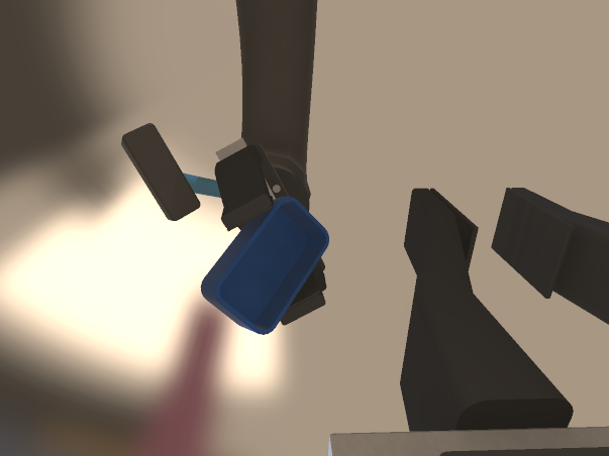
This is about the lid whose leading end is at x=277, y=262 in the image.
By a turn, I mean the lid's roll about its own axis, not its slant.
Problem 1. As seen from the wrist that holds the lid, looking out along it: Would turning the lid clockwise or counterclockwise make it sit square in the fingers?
Counterclockwise
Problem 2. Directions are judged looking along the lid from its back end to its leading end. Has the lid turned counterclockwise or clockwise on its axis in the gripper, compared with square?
Clockwise
